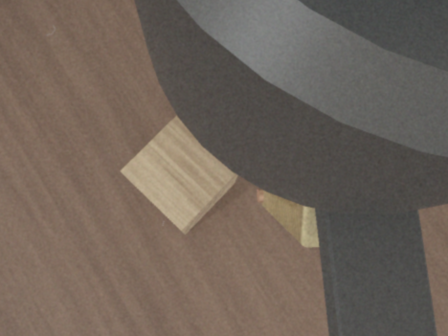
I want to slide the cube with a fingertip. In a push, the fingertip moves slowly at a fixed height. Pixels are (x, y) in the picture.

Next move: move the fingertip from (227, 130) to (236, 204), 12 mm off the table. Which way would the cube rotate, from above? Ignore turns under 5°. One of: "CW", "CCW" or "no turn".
CW
